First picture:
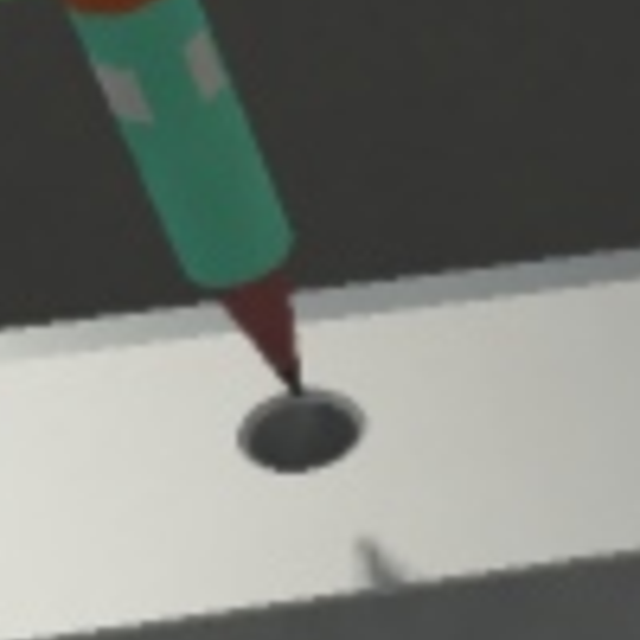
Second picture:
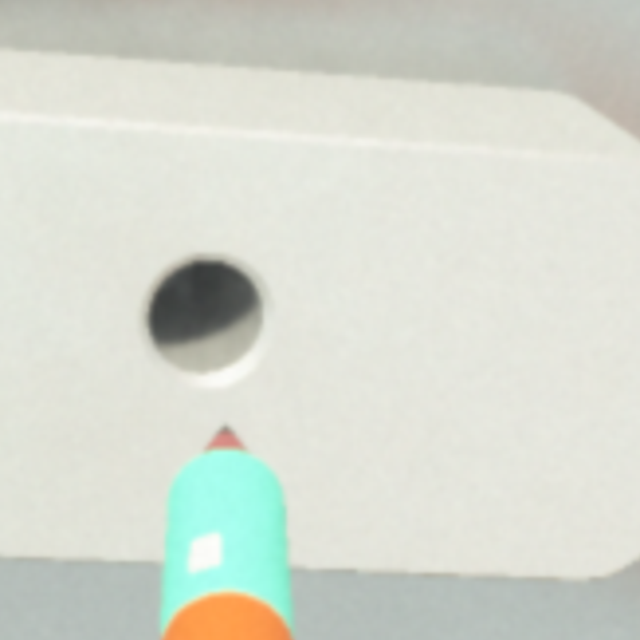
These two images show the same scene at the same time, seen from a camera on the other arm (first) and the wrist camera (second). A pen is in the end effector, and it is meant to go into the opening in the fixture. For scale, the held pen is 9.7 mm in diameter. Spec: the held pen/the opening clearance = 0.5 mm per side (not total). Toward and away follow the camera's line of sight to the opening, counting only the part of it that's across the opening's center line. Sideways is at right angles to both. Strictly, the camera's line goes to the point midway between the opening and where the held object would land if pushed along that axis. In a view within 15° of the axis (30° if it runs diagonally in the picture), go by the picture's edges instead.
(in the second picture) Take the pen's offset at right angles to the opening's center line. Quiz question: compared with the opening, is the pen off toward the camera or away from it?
Away from it

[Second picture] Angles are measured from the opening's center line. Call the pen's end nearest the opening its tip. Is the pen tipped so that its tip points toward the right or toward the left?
Its tip points toward the right.

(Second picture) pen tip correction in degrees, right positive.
-9
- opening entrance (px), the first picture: [302, 430]
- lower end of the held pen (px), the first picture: [298, 394]
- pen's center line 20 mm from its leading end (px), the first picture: [230, 233]
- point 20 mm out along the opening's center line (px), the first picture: [270, 266]
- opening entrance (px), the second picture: [207, 320]
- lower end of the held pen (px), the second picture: [225, 430]
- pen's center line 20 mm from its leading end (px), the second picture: [226, 514]
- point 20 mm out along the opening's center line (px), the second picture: [244, 385]
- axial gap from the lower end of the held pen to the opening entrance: 10.2 mm
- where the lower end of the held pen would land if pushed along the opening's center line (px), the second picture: [207, 395]
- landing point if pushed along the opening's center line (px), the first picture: [314, 476]

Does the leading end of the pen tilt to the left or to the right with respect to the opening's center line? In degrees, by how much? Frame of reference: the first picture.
right, 9 deg

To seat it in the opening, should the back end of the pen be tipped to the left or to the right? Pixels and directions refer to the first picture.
right
